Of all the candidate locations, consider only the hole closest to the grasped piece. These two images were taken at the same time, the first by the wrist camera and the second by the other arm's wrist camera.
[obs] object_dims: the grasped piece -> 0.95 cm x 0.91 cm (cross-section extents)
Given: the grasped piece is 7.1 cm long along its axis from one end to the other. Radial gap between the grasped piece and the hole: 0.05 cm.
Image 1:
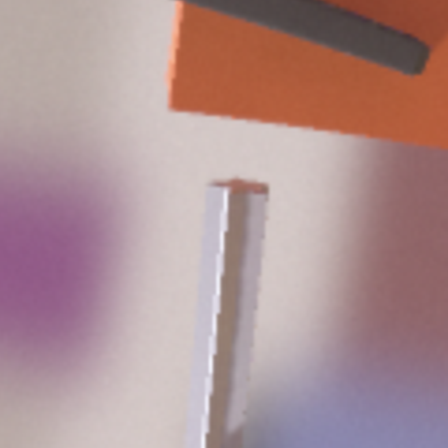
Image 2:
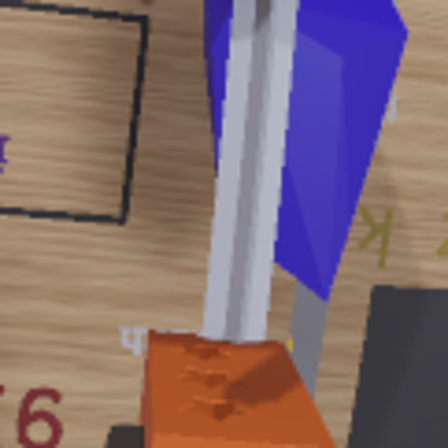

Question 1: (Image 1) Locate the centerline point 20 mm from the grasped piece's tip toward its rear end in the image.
(229, 312)
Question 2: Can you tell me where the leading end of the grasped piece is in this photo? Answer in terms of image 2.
(230, 339)
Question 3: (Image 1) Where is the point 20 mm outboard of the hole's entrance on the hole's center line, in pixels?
(246, 242)
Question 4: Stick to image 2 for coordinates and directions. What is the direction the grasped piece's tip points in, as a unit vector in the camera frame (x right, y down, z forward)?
[-0.09, 0.99, 0.11]
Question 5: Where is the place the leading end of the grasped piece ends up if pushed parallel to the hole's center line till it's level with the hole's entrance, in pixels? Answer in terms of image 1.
(253, 106)
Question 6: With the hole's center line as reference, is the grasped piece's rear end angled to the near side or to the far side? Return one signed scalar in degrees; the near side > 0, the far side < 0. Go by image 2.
-3
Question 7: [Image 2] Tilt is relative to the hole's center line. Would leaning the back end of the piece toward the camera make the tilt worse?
No
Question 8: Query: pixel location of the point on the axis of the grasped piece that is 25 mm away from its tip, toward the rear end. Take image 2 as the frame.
(247, 172)
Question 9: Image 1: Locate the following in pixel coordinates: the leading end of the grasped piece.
(241, 184)
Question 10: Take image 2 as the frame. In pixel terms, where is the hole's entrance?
(215, 407)
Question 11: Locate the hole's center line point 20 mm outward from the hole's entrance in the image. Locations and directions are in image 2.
(231, 281)
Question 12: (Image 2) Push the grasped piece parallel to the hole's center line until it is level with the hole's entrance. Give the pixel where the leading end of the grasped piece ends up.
(221, 412)
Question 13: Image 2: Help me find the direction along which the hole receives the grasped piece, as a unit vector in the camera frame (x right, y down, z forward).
[-0.10, 0.98, 0.17]
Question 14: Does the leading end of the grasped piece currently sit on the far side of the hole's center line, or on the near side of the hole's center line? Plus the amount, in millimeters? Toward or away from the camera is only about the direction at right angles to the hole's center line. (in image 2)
1.9 mm to the near side
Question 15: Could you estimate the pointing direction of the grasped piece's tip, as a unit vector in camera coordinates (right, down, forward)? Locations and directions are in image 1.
[0.06, -0.93, -0.36]
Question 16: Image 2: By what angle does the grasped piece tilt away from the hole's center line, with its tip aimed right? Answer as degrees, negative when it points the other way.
+1
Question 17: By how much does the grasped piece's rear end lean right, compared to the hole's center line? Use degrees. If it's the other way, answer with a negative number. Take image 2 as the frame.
-1
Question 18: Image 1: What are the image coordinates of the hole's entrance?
(267, 109)
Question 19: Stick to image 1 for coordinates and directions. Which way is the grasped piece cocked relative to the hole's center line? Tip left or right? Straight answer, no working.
Left
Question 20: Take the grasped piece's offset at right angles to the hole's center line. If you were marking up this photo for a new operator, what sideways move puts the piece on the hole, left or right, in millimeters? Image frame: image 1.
Right, 2.0 mm
